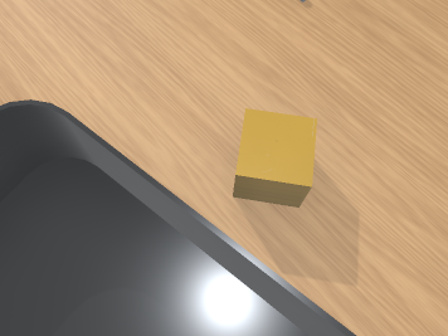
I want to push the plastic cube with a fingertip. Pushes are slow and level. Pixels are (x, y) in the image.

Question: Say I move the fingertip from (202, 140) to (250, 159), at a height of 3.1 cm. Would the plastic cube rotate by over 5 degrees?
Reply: Yes
